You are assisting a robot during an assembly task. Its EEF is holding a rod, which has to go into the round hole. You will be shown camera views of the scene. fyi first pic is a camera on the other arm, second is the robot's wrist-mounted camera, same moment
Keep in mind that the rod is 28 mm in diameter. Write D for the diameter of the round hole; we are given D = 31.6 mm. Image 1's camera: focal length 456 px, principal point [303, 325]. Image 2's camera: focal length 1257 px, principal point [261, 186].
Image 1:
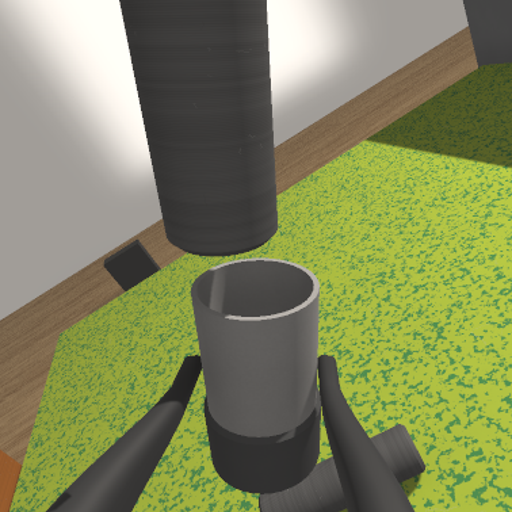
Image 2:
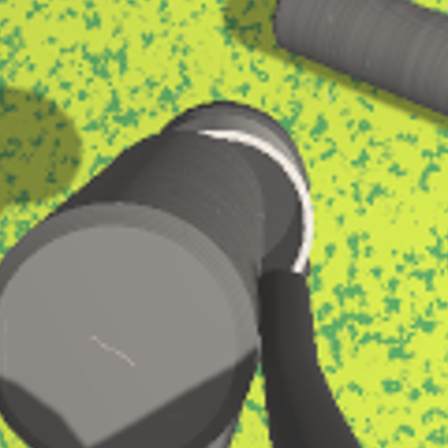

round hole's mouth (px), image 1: [255, 285]
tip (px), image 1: [223, 236]
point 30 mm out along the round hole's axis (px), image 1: [248, 173]
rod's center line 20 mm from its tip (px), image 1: [213, 155]
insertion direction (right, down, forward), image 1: [0.00, 0.83, 0.55]
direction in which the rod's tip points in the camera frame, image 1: [0.02, 0.82, 0.57]
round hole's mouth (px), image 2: [218, 225]
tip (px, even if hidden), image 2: [181, 210]
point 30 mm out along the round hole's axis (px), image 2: [214, 254]
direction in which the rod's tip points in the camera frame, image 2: [0.01, -0.13, 0.99]
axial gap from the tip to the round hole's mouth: 14.0 mm
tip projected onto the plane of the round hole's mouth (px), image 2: [185, 199]
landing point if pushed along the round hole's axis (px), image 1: [228, 284]
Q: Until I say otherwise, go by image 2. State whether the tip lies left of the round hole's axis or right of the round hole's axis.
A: left
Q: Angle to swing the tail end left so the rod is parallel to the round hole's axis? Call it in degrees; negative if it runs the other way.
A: -1
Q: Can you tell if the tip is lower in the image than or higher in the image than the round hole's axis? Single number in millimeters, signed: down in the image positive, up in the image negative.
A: -4.6
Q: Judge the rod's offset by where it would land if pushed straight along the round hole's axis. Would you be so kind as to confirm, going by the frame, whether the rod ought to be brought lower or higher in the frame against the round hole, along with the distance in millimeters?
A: Lower, 4.6 mm
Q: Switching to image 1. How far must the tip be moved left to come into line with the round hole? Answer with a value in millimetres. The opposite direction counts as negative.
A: -7.3
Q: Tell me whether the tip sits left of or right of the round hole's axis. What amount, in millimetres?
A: 7.3 mm left
